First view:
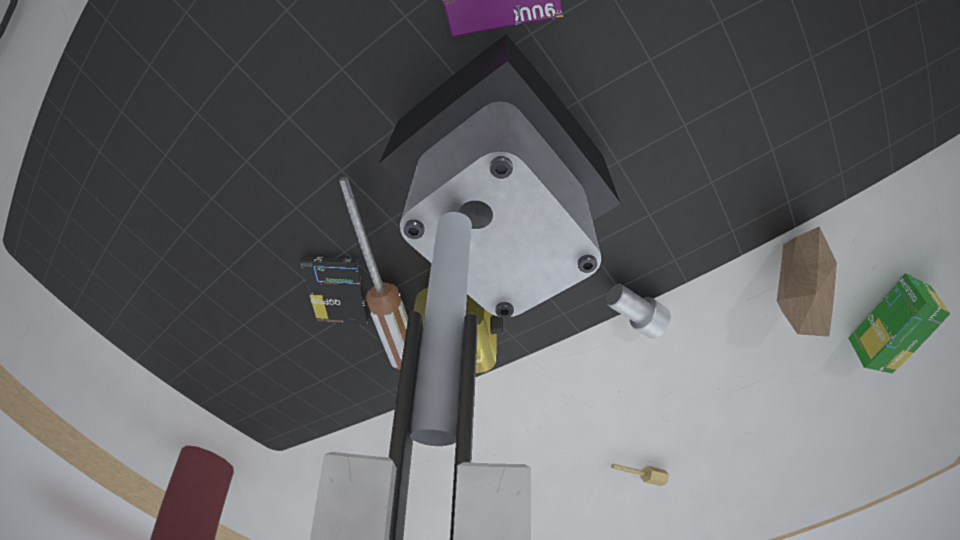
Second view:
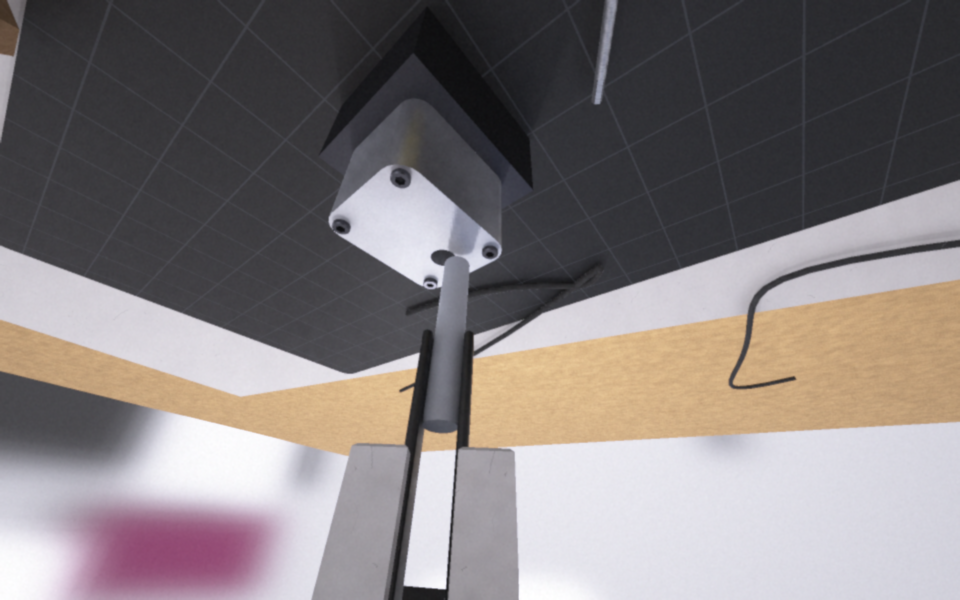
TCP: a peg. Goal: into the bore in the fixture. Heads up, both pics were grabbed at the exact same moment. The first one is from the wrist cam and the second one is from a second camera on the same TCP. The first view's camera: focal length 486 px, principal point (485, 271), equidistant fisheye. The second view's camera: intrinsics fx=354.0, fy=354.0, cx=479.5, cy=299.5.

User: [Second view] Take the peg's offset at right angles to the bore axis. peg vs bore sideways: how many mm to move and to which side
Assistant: 5.7 mm, left
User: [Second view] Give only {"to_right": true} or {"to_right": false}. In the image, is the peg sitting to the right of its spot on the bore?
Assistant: {"to_right": true}
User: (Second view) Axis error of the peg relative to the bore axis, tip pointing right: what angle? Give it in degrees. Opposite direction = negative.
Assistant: 1
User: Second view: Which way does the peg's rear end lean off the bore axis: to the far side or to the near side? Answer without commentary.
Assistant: Near side
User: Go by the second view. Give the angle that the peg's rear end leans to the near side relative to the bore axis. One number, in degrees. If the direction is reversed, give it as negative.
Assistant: 8
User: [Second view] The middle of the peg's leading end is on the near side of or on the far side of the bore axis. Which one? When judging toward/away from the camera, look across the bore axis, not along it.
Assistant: Near side
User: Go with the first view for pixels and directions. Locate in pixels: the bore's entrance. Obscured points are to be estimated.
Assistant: (475, 215)
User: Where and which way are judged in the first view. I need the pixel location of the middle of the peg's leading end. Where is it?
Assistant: (454, 224)
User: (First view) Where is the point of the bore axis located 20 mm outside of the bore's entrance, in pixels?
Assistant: (472, 259)
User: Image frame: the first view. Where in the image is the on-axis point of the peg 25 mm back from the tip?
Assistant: (447, 293)
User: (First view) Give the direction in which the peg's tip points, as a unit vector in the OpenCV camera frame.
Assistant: [0.03, -0.76, 0.65]
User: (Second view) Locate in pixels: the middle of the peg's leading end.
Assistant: (457, 265)
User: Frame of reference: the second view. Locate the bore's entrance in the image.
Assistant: (443, 258)
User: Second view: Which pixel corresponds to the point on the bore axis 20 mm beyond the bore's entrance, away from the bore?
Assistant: (438, 300)
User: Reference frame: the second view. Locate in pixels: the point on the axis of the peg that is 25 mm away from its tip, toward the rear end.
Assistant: (451, 315)
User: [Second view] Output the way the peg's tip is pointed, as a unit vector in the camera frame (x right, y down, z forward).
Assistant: [0.03, -0.76, 0.65]
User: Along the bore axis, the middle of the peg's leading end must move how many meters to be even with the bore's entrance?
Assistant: 0.0041 m
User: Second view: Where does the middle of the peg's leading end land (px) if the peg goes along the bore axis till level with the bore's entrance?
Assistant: (457, 257)
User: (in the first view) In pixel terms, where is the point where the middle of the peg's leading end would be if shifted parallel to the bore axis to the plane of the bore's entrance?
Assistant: (455, 216)
